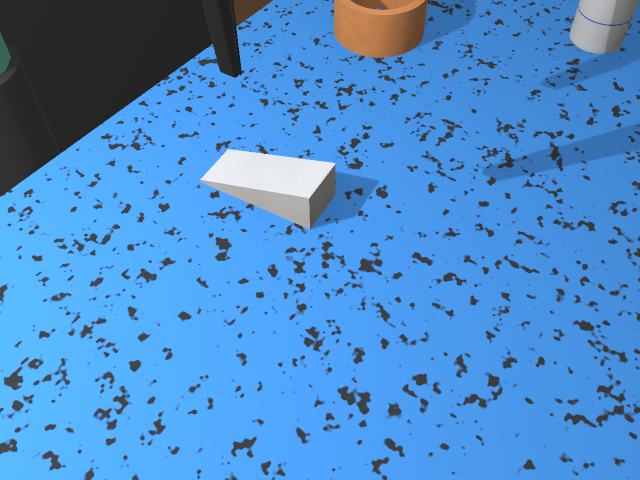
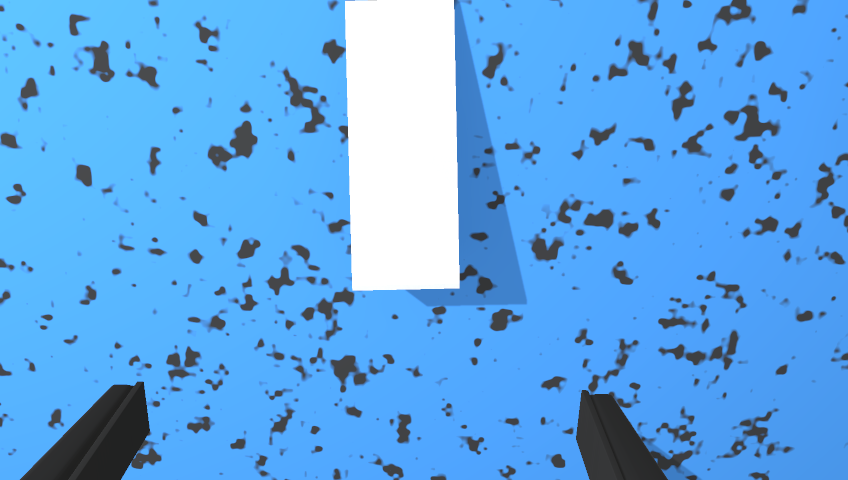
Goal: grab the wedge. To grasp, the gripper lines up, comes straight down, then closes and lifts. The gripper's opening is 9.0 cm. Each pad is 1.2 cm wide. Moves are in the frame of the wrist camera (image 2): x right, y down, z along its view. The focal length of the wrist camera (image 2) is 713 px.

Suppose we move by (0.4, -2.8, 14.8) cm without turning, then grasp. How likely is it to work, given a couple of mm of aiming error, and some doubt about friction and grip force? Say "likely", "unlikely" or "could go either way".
likely

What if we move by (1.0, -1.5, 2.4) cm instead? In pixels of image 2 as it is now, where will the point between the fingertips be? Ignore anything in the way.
(413, 326)

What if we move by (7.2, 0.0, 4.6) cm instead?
(641, 370)

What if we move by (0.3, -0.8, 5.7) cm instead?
(390, 334)

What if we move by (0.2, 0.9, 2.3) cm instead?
(381, 424)
